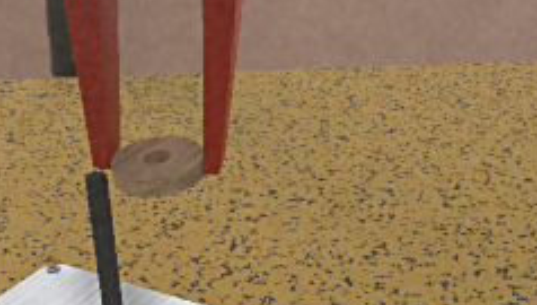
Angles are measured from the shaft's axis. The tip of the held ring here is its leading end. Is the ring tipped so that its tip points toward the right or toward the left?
Its tip points toward the right.
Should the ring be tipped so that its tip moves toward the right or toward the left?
Its tip should move toward the left.
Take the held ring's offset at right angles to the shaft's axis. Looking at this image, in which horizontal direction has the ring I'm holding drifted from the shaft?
To the right.
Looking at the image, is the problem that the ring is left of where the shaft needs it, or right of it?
It's right of it.
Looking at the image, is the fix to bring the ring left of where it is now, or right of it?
The fix is to bring it left.
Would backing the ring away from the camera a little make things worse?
No
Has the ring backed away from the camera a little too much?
No
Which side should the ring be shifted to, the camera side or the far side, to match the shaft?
The far side, 8.3 mm.
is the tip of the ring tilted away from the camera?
yes
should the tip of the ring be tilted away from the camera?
no
